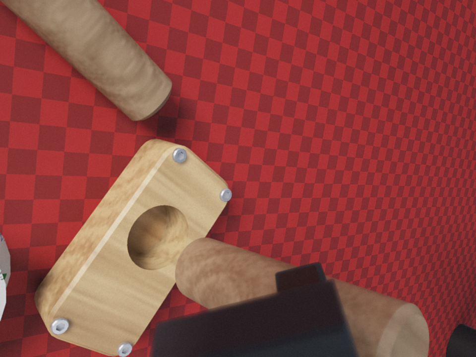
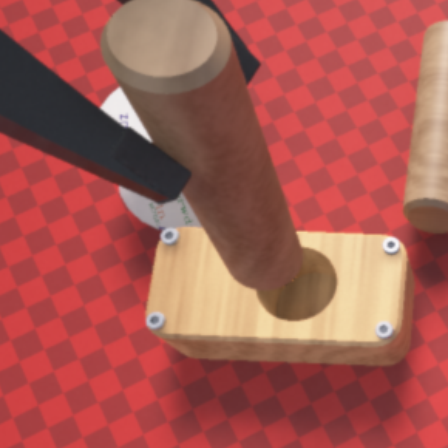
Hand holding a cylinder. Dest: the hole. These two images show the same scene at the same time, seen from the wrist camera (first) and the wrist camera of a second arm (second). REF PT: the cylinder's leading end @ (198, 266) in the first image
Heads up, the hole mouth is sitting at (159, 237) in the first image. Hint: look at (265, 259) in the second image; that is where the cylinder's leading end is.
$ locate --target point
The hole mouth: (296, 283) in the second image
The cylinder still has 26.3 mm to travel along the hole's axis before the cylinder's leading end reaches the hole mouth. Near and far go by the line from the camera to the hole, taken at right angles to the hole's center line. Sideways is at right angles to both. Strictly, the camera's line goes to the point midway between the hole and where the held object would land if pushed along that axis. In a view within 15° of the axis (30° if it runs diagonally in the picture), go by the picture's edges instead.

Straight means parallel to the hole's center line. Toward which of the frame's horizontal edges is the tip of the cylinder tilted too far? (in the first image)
Toward the bottom edge

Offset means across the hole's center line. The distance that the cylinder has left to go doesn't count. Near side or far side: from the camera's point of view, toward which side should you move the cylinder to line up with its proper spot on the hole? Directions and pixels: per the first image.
Near side

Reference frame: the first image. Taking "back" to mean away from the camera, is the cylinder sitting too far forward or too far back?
too far back
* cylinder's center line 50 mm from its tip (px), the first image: (297, 309)
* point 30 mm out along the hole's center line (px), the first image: (197, 263)
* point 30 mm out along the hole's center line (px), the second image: (265, 240)
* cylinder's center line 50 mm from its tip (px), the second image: (216, 152)
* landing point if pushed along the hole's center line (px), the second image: (293, 295)
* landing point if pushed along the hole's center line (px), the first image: (165, 243)

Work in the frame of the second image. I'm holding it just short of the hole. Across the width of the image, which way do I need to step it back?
To the right.

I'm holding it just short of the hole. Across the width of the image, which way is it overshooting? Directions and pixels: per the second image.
To the left.

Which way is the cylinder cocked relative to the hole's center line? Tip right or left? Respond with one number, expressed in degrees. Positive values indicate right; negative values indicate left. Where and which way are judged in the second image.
-7

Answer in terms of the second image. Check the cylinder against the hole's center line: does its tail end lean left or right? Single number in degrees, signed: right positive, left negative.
7
